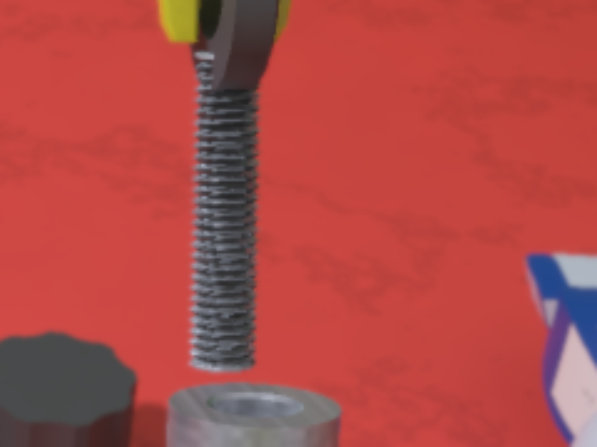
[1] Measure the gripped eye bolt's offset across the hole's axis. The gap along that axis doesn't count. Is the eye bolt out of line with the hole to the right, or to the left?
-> left

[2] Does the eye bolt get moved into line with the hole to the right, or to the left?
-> right

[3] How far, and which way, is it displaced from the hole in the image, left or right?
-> 2.4 mm left

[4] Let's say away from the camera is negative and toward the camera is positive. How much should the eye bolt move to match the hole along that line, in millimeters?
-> +9.8 mm

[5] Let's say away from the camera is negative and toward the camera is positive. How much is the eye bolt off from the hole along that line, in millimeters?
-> -9.8 mm

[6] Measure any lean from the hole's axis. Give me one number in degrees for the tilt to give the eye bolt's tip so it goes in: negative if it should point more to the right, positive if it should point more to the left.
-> +2°

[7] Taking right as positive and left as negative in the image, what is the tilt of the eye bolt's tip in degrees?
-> 2°

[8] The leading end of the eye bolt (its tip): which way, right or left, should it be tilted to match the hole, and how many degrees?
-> Left, 2°
